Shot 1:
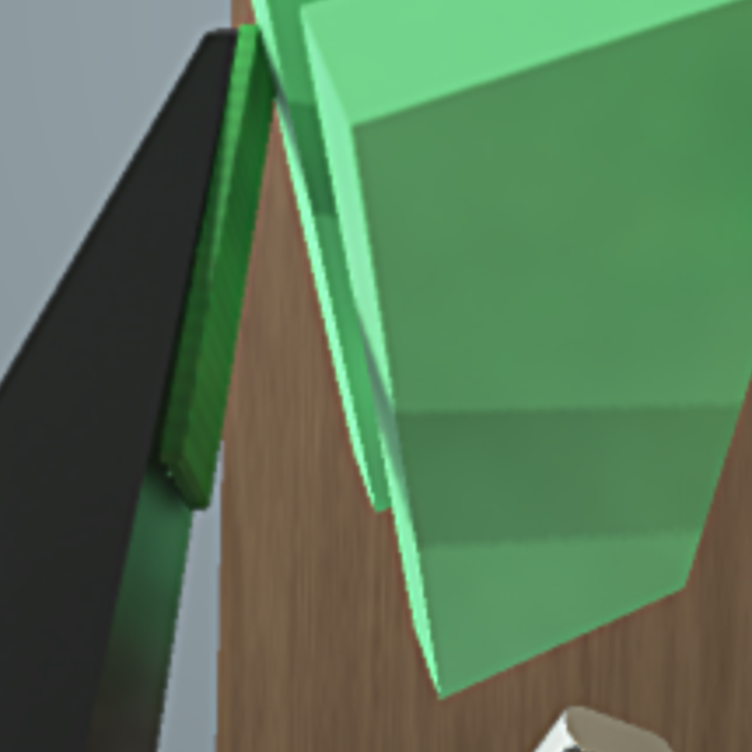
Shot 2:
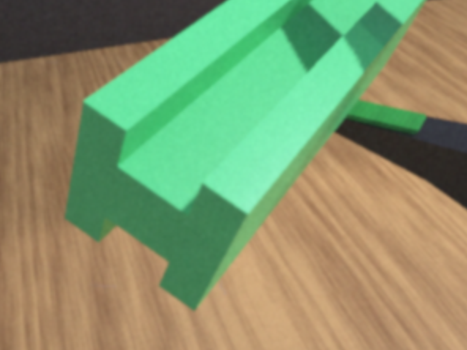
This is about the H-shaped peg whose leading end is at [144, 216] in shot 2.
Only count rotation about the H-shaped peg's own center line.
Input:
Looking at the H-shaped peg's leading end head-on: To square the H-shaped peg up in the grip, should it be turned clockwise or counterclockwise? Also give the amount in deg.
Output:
counterclockwise, 23 degrees

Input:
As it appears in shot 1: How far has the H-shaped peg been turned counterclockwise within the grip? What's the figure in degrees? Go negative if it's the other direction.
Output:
23

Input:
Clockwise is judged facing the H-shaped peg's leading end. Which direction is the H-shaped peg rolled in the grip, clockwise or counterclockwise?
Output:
clockwise
